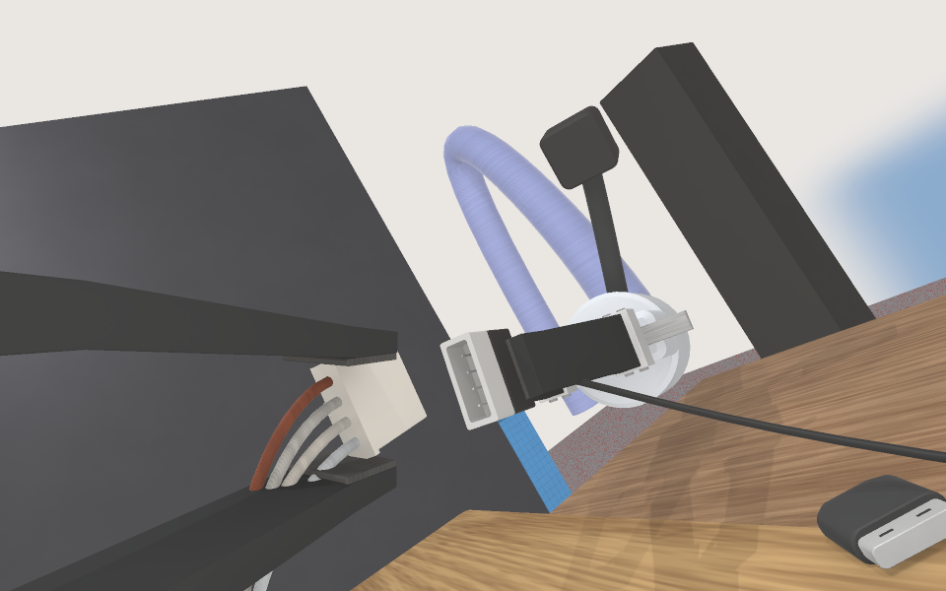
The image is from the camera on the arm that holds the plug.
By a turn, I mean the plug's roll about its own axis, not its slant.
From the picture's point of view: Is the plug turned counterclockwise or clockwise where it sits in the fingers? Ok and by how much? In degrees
23 deg counterclockwise

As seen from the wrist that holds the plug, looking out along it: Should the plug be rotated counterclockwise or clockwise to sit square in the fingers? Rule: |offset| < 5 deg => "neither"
Clockwise

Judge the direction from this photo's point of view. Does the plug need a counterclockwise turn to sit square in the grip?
No

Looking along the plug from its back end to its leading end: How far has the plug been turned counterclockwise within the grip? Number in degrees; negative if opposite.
+23
